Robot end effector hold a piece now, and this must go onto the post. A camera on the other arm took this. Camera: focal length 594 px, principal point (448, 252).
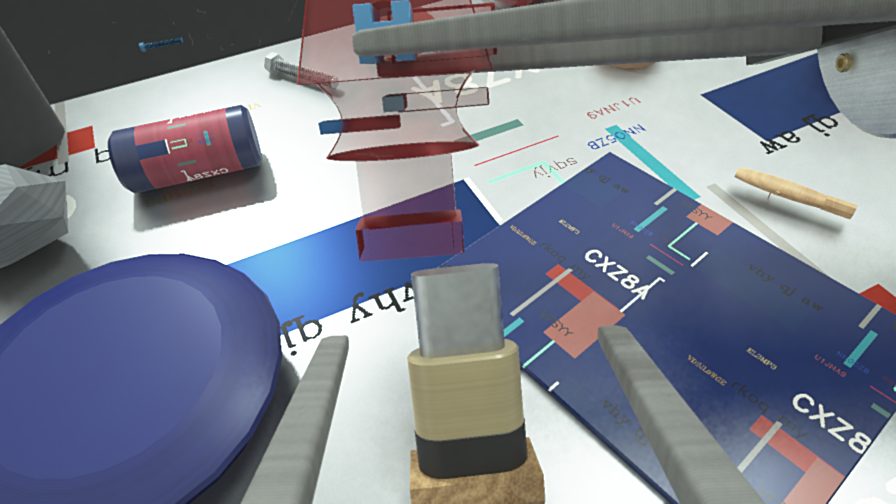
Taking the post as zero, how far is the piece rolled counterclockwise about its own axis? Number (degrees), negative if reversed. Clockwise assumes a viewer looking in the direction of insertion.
-3
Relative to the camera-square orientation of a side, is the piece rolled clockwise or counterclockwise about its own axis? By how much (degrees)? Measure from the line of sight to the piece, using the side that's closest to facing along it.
clockwise, 4°
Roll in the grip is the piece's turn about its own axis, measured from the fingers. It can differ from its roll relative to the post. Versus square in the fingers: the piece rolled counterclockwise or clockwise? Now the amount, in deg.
0°
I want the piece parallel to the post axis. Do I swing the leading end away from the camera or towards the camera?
towards
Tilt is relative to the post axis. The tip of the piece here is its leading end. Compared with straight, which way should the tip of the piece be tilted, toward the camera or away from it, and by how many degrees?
Toward the camera, 7°
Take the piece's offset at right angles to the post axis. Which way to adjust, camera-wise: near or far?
Near.
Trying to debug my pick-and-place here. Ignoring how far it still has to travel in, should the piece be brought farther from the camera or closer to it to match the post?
Closer
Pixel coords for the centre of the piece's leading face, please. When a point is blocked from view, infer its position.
(412, 250)
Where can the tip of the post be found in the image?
(454, 269)
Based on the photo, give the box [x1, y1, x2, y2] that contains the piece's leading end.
[359, 239, 464, 262]
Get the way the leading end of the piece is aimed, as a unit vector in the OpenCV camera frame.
[0.08, 0.95, 0.30]
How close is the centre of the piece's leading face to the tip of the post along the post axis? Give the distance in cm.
0.4 cm
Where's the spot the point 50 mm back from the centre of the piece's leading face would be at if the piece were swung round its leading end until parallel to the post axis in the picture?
(392, 62)
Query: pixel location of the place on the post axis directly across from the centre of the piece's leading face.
(453, 254)
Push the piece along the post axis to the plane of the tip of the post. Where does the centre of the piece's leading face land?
(414, 264)
